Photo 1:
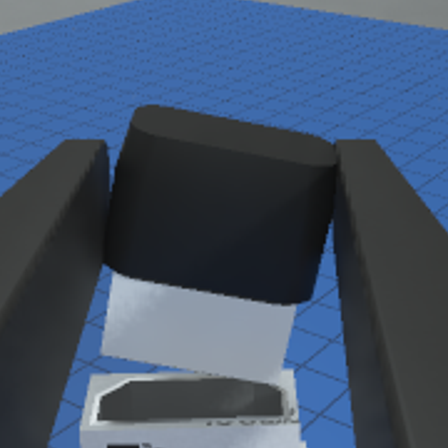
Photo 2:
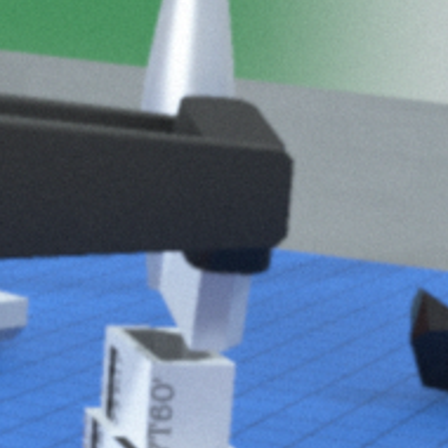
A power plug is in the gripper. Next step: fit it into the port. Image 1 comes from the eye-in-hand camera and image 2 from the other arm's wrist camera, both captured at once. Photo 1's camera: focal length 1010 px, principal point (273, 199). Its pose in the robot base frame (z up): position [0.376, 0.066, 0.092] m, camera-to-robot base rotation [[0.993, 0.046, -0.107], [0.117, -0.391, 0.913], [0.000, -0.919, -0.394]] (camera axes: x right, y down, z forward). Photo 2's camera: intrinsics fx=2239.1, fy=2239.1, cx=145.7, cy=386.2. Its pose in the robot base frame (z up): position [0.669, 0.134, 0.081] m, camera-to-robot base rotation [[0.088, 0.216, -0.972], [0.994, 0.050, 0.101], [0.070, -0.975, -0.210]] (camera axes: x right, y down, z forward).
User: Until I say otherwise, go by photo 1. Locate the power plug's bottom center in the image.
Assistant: (191, 354)
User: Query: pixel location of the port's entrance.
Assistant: (191, 398)
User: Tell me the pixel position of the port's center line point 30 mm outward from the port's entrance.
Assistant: (182, 175)
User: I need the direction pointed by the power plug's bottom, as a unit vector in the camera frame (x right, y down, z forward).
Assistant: [-0.20, 0.91, 0.37]
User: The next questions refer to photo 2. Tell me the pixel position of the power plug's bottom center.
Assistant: (201, 321)
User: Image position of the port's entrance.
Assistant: (168, 344)
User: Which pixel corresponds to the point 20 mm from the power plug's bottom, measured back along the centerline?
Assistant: (220, 191)
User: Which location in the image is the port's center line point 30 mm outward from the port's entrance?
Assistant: (183, 137)
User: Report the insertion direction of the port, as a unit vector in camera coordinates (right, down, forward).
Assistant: [-0.07, 0.98, 0.21]
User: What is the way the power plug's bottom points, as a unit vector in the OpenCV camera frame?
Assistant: [-0.13, 0.91, 0.39]
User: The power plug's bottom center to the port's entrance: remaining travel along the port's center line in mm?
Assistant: 3.5 mm
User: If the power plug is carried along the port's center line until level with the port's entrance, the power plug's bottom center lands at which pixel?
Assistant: (199, 345)
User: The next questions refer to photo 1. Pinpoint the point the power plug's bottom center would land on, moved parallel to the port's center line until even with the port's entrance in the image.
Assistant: (192, 377)
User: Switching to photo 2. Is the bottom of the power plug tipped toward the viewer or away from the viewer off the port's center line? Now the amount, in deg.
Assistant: 11° away
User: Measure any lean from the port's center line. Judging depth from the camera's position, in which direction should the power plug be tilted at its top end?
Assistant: Away from the camera's position
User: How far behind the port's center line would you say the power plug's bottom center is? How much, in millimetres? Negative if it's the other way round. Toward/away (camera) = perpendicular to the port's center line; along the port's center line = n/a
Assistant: +1.3
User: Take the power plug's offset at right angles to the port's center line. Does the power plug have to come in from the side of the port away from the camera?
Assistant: Yes
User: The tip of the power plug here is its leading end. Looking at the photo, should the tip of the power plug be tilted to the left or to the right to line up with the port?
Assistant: To the right.
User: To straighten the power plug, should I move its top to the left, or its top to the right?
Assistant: Top to the left
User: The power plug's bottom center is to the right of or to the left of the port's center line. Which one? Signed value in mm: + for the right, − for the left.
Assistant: +4.5
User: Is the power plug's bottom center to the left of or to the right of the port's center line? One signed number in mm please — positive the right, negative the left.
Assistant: +4.5
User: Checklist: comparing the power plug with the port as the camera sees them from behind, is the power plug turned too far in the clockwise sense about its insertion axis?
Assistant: Yes
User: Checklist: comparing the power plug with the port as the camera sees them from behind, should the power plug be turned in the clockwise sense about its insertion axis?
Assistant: No
